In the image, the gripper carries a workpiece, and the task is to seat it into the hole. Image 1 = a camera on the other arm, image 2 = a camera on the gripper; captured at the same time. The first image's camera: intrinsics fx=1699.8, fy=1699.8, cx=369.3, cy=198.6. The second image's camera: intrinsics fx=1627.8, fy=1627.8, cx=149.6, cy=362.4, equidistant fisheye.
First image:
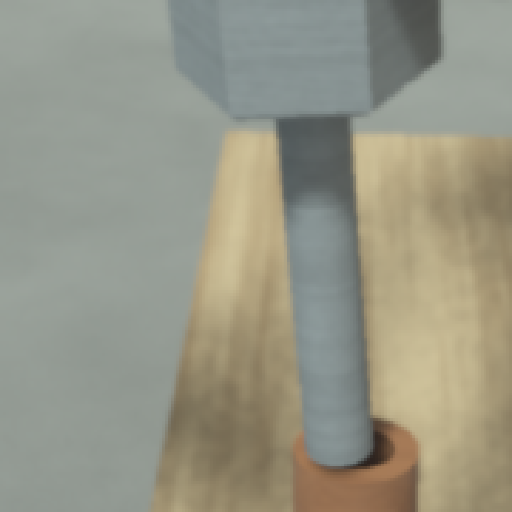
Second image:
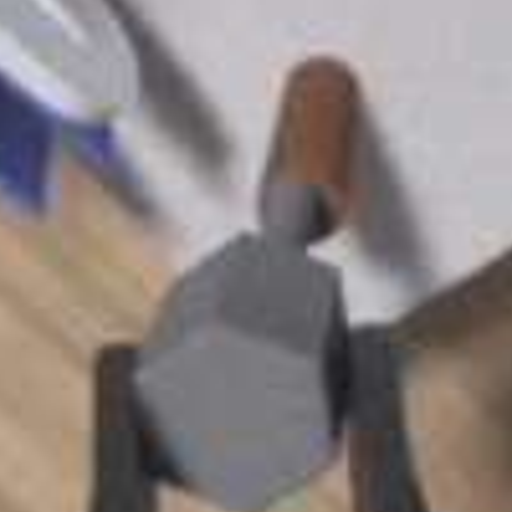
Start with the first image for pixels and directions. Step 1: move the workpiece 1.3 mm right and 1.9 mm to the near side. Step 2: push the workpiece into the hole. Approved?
Not yet. That move goes the wrong way. Swing the workpiece's rear end 4.5 degrees right and 5.1 degrees to the far side, pivoting on its leading end. Move the workpiece 1.3 mm right and 1.9 mm to the far side. Then guide it straight in.

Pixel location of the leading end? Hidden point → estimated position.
(339, 445)

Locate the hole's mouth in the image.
(356, 448)

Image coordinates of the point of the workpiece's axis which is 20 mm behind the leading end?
(319, 203)

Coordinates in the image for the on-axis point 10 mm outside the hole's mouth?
(359, 328)

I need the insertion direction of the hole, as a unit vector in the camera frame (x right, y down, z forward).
[-0.02, 0.92, 0.40]

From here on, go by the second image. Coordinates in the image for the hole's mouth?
(299, 208)

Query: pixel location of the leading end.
(295, 195)

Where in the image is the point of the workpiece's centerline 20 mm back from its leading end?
(273, 273)

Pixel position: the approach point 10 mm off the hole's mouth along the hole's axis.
(290, 256)

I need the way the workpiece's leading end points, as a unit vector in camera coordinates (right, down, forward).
[0.18, -0.45, 0.88]

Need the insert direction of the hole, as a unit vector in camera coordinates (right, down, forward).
[0.17, -0.55, 0.82]

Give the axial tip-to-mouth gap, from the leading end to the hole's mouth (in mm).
1.4

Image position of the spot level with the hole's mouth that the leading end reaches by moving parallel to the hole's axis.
(296, 188)

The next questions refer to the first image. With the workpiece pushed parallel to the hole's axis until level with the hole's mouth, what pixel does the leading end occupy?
(339, 462)

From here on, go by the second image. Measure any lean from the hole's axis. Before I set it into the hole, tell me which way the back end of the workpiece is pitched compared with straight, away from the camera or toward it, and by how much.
Toward the camera by 6.7°
